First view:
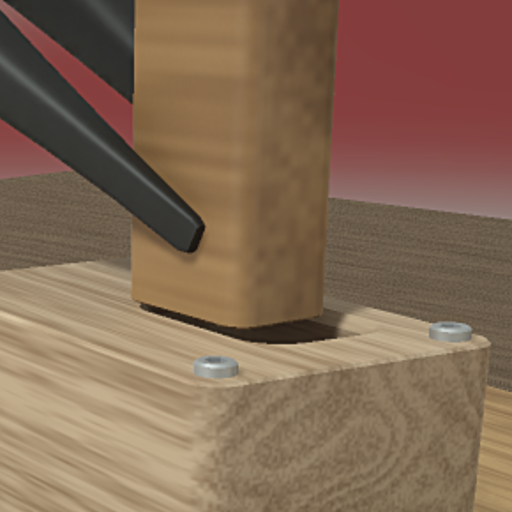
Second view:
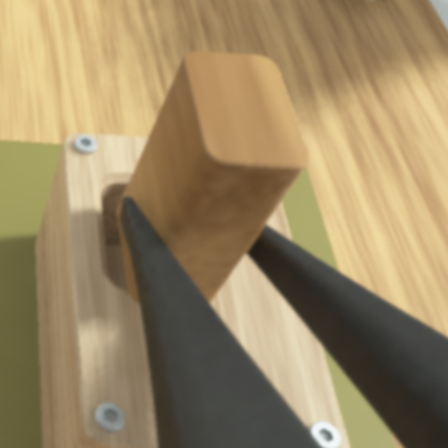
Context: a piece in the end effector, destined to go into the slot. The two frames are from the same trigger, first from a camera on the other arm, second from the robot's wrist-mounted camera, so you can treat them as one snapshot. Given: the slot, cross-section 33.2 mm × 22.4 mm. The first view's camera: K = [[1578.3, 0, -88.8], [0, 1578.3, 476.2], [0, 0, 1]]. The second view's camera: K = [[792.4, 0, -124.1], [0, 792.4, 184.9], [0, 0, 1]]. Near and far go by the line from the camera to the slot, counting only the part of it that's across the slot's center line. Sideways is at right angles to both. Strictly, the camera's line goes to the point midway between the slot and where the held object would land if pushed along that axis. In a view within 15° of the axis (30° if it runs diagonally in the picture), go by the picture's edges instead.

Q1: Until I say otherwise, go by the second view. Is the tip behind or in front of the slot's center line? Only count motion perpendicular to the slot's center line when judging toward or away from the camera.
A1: In front
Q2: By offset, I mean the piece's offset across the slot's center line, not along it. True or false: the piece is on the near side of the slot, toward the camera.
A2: True
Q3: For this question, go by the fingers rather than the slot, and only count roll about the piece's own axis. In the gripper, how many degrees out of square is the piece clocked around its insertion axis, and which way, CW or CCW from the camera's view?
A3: 4° CW
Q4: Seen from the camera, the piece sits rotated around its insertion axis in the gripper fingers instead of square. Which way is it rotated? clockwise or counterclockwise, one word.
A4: clockwise
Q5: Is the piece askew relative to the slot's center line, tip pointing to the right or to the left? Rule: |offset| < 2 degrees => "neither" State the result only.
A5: neither
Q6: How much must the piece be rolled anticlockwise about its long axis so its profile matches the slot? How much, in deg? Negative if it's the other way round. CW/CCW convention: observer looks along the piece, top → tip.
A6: -1
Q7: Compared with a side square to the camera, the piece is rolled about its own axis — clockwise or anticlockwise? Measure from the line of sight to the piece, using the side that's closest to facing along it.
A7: Anticlockwise
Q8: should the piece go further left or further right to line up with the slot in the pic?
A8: further left
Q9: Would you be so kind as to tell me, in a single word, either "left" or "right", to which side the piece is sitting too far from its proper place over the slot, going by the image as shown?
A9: right
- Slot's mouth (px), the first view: (257, 315)
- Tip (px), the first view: (224, 306)
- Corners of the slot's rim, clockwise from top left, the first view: (138, 304), (247, 291), (384, 327), (268, 344)
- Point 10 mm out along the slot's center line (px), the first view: (260, 253)
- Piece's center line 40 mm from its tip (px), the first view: (232, 52)
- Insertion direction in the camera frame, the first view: [0.01, 0.95, 0.31]
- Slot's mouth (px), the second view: (152, 231)
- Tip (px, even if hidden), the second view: (161, 254)
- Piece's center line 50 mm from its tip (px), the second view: (240, 109)
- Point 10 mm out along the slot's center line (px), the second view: (163, 207)
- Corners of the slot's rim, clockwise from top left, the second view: (100, 176), (188, 182), (209, 293), (111, 285)
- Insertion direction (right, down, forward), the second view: [0.00, 0.62, 0.78]
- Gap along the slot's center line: 0.3 mm
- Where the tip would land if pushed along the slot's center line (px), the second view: (161, 255)
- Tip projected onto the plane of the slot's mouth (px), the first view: (223, 308)
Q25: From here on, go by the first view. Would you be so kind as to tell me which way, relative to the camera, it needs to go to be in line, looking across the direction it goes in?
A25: Toward the camera
